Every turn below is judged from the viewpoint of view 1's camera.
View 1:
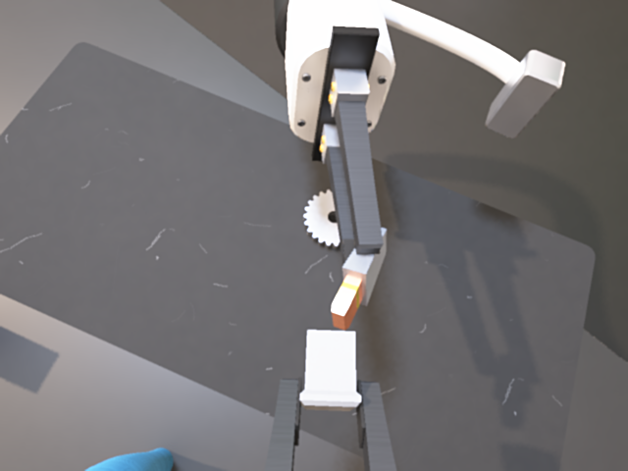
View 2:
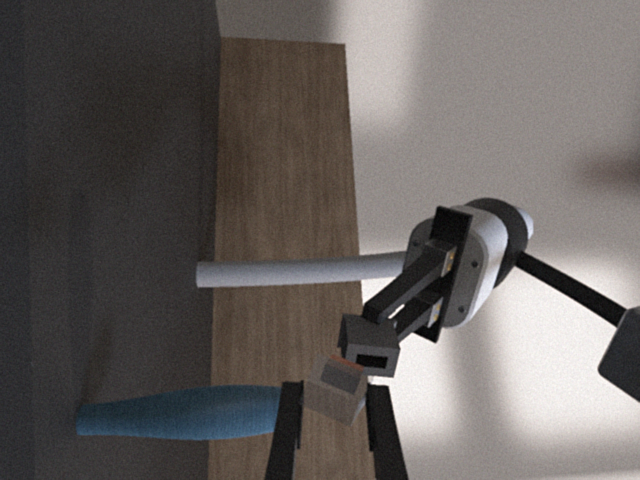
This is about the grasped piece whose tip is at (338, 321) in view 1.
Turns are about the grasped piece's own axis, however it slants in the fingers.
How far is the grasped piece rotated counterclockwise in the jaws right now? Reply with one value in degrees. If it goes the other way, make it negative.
18
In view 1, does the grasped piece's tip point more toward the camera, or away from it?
Toward
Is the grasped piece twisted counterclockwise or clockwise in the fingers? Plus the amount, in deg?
Counterclockwise, 18°
